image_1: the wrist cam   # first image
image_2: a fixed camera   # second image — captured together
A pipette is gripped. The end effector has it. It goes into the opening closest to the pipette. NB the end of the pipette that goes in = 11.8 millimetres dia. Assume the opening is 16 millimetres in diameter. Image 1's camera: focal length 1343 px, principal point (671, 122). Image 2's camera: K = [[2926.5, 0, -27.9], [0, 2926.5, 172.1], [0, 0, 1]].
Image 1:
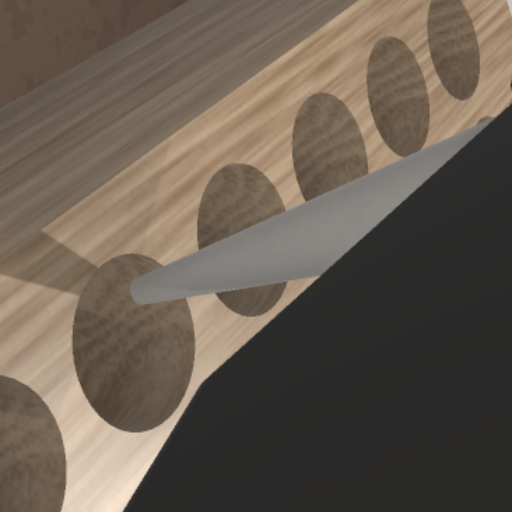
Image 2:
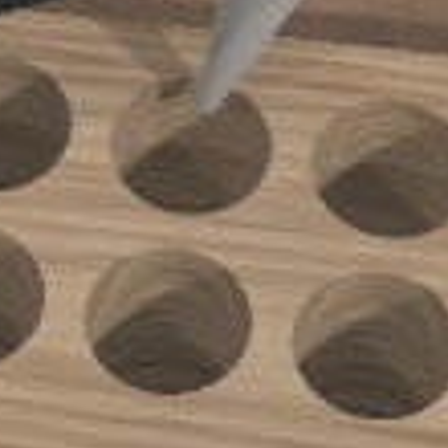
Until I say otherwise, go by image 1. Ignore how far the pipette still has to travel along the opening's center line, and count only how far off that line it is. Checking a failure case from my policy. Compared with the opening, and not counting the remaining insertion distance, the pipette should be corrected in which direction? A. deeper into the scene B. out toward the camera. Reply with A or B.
A

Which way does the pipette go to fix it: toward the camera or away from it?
Away from the camera, 1.0 mm.

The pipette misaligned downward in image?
No

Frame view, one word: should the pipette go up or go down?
down

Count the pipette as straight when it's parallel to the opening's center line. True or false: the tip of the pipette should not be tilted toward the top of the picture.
False

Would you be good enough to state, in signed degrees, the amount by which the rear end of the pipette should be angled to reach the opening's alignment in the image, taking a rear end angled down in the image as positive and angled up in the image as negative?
+9°

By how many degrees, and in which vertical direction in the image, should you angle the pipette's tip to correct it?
9° up

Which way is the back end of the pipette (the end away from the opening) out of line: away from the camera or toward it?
Away from the camera

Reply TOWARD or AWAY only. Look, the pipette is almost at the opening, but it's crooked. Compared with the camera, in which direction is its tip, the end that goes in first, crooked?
TOWARD
